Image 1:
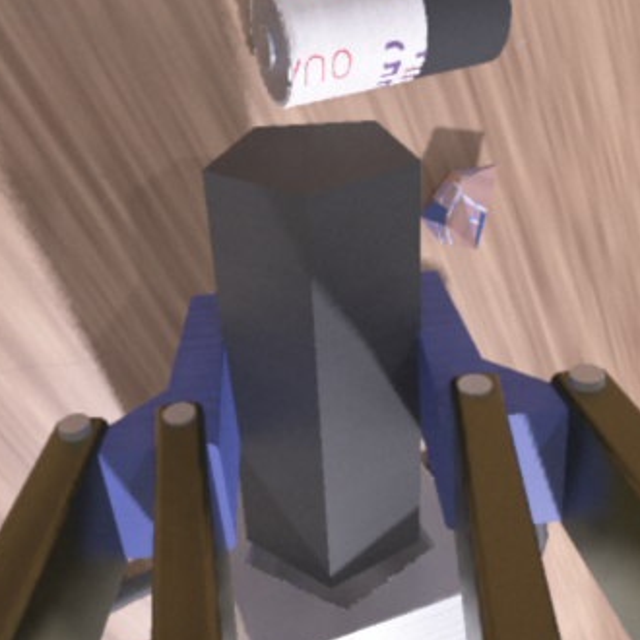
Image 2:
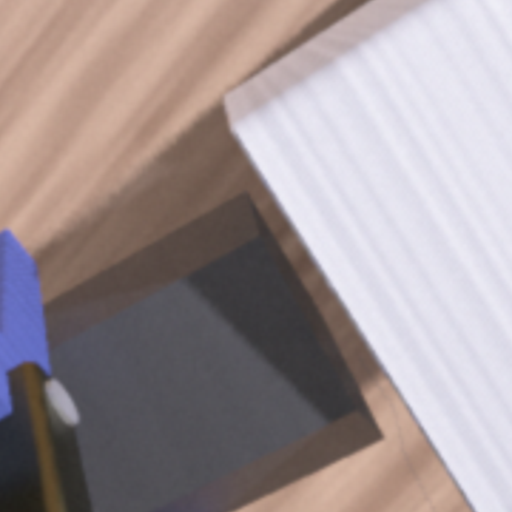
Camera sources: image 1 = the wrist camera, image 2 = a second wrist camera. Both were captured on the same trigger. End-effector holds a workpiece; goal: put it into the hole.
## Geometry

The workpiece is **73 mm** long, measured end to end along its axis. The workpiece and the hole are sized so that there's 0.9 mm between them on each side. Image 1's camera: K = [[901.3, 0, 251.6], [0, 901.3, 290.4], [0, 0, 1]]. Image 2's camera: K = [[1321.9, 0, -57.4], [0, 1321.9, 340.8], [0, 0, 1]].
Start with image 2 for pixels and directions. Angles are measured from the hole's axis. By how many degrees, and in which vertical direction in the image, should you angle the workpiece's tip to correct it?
2.6° up
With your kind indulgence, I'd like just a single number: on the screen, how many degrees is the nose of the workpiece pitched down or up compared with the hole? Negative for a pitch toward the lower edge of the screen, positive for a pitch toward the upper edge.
-2.6°
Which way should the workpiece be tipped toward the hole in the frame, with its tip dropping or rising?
rising
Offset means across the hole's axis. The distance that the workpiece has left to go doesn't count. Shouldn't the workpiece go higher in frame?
Yes
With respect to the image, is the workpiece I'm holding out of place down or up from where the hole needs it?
down
